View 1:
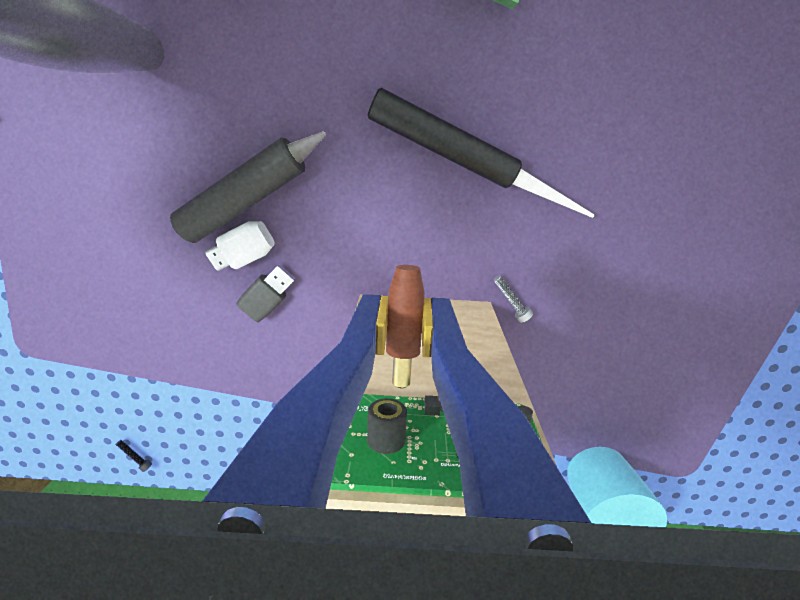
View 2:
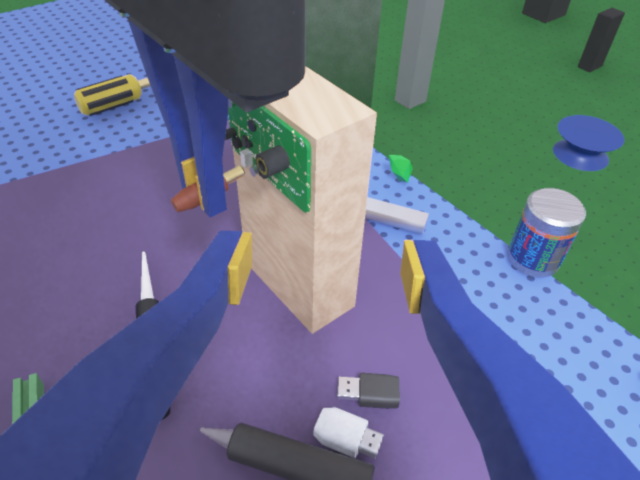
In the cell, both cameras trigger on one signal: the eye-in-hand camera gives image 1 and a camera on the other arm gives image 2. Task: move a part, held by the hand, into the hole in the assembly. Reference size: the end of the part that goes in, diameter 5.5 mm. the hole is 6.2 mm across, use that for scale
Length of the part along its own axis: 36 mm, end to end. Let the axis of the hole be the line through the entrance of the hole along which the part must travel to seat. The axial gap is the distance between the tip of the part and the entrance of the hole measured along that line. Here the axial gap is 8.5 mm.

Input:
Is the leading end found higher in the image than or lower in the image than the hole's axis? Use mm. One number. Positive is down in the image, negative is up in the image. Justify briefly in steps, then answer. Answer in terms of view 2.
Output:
Leading end at (242, 170), hole at (261, 166)
Gap along the axis ≈ 8.5 mm
Pushed straight in, it lands at (257, 163)
Its miss has a component of 4.3 px up in the image
Scale that way ≈ 2.14 px/mm
Offset = 4.3 / 2.14 = 2.0 mm
Final answer: -2.0

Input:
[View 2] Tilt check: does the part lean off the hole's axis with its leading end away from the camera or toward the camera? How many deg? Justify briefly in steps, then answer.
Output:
Leading end at (242, 170)
30 mm back along its center line: (186, 199)
If it were straight, that would be at (185, 195)
The difference has a component of 1.2 px away from the camera
At about 0.64 px/mm, that's 1.2 / 0.64 = 1.9 mm
Its tail end leans asin(1.9 / 30) = 4° that way, so its leading end points toward the camera
Final answer: 4° toward

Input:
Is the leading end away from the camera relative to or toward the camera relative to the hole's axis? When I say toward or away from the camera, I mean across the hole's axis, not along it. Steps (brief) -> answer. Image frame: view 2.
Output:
View 2: leading end at (242, 170), hole at (261, 166)
View 1: leading end at (401, 385), hole at (387, 409)
Let g be the gap along the axis, d the offset away from view 2's camera, and s the offset downward in view 2
s ≈ -2.0 mm
In view 2 it looks 9.1 mm out along the axis: 0.91 g + 0.42 d = 9.1
In view 1 it looks 3.7 mm across the axis (right is positive): 0.76 d - 0.65 s = 3.7
Solving: g = 8.5 mm, d = 3.2 mm
Final answer: Away

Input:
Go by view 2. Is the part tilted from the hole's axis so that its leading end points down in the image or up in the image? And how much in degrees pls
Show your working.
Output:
Leading end at (242, 170)
30 mm back along its center line: (186, 199)
If it were straight, that would be at (185, 195)
The difference has a component of 4.4 px down in the image
At about 2.27 px/mm, that's 4.4 / 2.27 = 1.9 mm
Its tail end leans asin(1.9 / 30) = 4° that way, so its leading end points up in the image
Final answer: 4° up

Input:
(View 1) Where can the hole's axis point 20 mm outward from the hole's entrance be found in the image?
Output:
(390, 352)

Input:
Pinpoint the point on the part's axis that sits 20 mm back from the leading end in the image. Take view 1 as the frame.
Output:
(404, 322)

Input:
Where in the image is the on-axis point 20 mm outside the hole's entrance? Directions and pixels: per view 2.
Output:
(225, 182)

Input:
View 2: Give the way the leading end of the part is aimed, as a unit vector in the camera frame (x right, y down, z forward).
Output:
[0.78, -0.49, 0.38]

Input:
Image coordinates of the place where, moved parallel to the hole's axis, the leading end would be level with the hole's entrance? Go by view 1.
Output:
(399, 408)
